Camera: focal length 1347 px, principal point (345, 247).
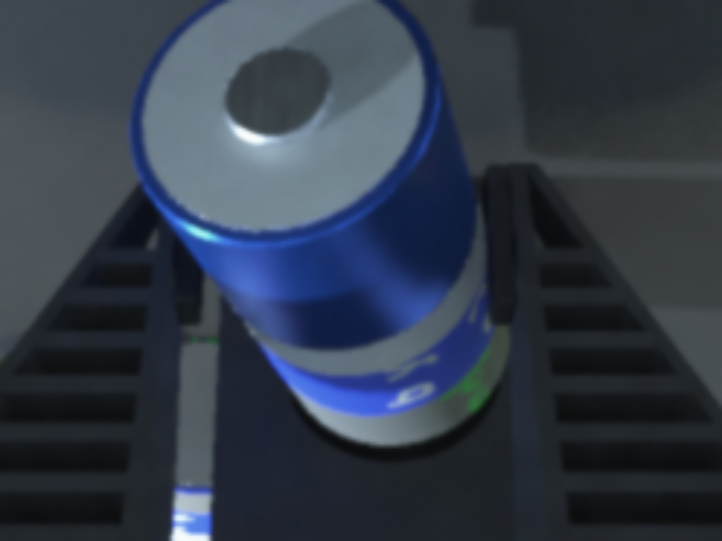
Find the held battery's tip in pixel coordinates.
(396, 335)

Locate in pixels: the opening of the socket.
(392, 356)

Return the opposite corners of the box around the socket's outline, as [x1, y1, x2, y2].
[281, 258, 503, 461]

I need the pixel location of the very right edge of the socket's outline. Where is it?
(504, 355)

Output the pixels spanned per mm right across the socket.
8.5

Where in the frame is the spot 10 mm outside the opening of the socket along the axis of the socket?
(391, 319)

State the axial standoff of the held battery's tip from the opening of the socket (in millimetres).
7.7 mm

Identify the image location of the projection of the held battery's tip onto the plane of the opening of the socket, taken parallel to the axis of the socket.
(396, 362)

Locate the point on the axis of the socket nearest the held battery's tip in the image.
(391, 328)

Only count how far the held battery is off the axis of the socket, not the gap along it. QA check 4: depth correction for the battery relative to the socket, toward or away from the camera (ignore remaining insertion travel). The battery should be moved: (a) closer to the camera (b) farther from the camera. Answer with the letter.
b

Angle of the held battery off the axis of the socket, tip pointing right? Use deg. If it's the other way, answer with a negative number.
11

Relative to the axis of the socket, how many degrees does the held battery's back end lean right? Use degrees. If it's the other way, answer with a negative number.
-11

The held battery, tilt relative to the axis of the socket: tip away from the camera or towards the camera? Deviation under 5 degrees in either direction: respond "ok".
ok
